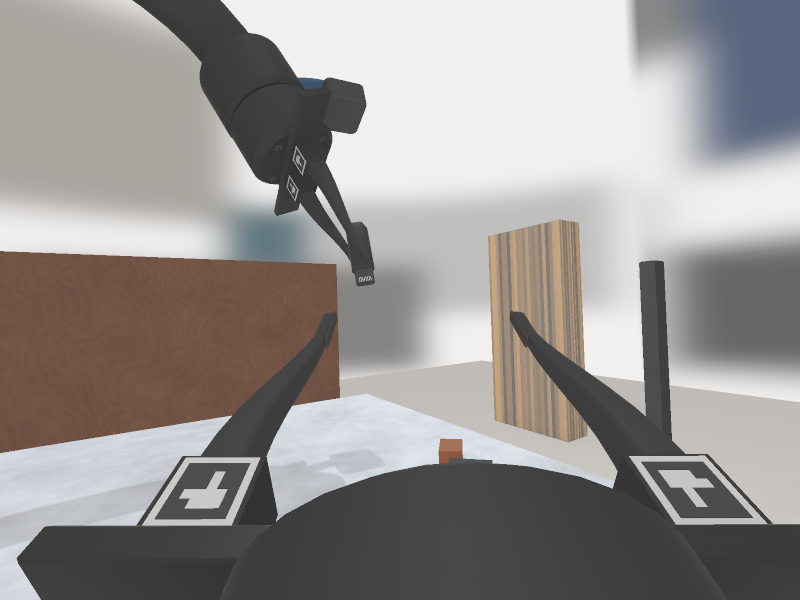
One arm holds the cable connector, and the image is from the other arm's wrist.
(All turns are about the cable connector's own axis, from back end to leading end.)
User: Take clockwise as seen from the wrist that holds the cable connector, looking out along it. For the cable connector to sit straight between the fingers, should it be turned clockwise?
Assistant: No
